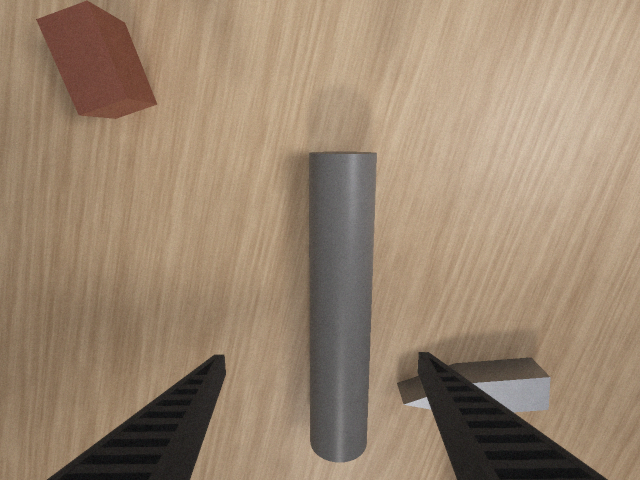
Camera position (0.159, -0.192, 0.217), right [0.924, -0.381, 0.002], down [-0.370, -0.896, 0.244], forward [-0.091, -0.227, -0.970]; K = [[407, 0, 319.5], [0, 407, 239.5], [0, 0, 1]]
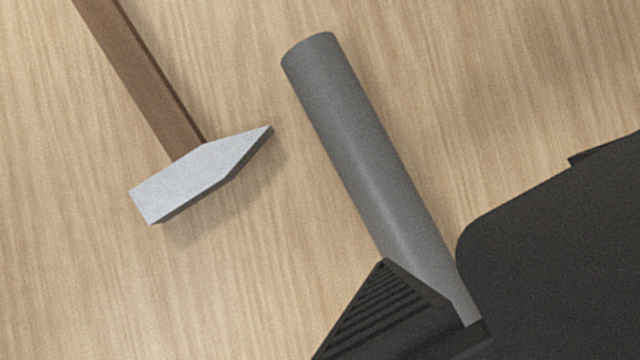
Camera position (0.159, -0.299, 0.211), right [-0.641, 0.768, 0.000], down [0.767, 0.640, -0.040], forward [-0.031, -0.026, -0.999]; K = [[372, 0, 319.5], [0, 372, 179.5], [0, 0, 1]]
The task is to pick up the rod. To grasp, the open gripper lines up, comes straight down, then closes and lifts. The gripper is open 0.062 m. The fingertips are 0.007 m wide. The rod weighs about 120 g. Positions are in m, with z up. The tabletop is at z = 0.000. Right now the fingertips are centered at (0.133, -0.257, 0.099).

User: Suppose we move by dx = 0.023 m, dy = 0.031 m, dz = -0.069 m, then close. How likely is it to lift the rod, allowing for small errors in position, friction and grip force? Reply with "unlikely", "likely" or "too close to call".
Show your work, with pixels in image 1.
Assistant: Open fingertips: (274, 210) and (408, 209)
Their height above the table: 0.030 m
Way in: clear.
The fingers overlap it by 0.002 m from their tips.
They meet a corner or a slope.
That's too steep for friction to hold.
Answer: unlikely
